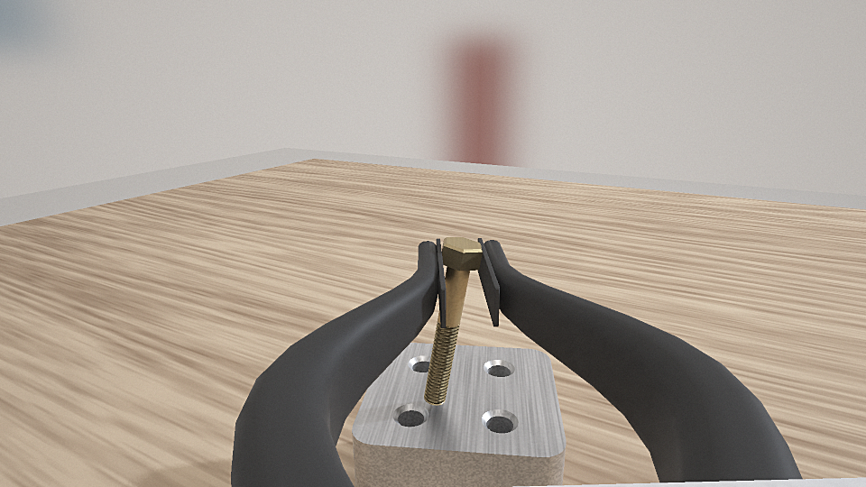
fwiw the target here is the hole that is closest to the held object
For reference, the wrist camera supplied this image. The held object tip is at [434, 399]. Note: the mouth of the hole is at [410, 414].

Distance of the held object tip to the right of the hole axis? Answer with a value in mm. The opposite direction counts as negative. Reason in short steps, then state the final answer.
Bottom at [434, 399], hole at [410, 414]
Gap along the axis ≈ 2.0 mm
Pushed straight in, it lands at [434, 405]
Its miss has a component of 23.7 px right
Scale that way ≈ 3.77 px/mm
Offset = 23.7 / 3.77 = 6.3 mm
=> 6.3
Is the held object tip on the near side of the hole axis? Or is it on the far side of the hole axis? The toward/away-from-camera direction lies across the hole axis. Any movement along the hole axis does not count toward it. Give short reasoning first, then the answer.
Bottom at [434, 399], hole at [410, 414]
Gap along the axis ≈ 2.0 mm
Pushed straight in, it lands at [434, 405]
Its miss has a component of 8.8 px to the far side
Scale that way ≈ 2.39 px/mm
Offset = 8.8 / 2.39 = 3.7 mm
=> Far side
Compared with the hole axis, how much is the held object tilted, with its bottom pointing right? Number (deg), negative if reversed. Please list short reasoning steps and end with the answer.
Bottom at [434, 399]
30 mm back along its center line: [453, 298]
If it were straight, that would be at [433, 296]
The difference has a component of 19.5 px right
At about 4.0 px/mm, that's 19.5 / 4.0 = 4.9 mm
Its top leans asin(4.9 / 30) = 9° that way, so its bottom points left
=> -9
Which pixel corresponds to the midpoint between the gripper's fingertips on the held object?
[458, 254]
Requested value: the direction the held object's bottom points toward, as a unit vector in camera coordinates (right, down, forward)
[-0.16, 0.94, 0.31]
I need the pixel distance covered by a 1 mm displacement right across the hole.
3.8
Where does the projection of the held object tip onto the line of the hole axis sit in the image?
[410, 408]
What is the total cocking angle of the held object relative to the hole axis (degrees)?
9°
